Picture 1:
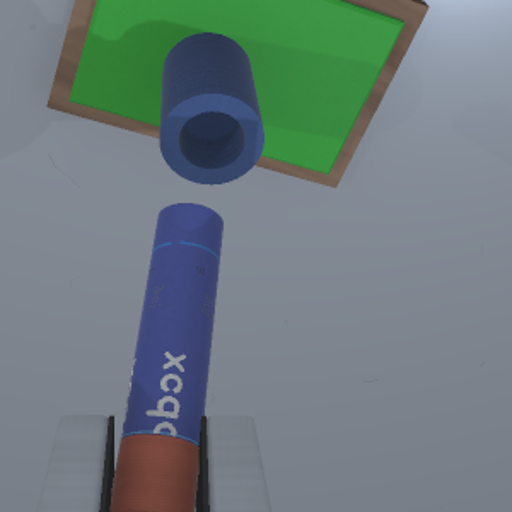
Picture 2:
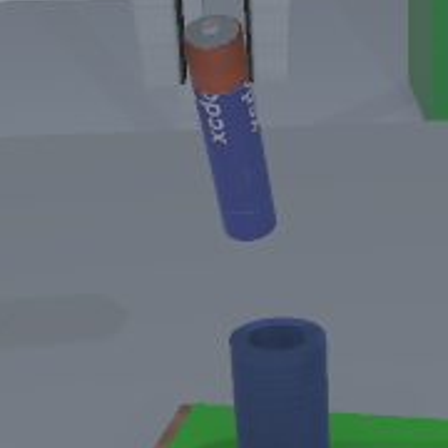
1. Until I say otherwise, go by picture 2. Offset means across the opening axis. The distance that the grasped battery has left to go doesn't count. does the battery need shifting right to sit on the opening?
yes
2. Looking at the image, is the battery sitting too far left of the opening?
Yes
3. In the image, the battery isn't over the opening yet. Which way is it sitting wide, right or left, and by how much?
Left, 4.2 mm
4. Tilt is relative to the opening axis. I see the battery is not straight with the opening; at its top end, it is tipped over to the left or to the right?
It is tipped to the left.
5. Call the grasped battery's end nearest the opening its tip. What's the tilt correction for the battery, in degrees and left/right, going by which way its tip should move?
6° left
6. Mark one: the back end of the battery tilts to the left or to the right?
left
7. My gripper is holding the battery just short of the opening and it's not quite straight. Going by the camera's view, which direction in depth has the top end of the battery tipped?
Toward the camera
